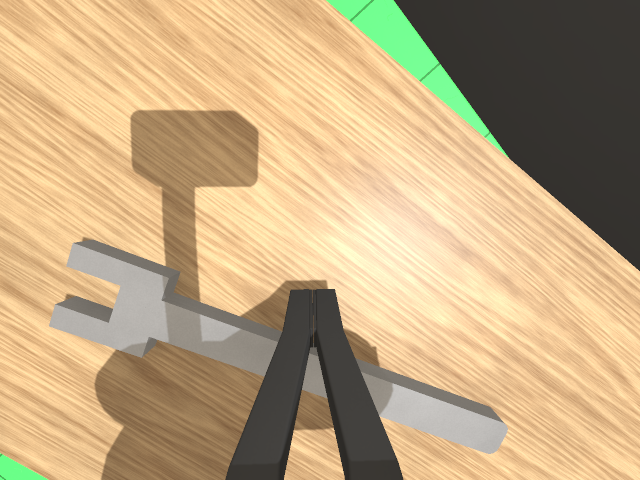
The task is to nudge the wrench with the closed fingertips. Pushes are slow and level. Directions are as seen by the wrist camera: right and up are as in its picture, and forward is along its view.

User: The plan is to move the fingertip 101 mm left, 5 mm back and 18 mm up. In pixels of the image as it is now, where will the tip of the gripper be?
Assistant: (102, 263)

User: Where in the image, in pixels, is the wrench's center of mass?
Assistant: (277, 354)

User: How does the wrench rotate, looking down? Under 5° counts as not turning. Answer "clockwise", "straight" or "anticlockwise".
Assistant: anticlockwise
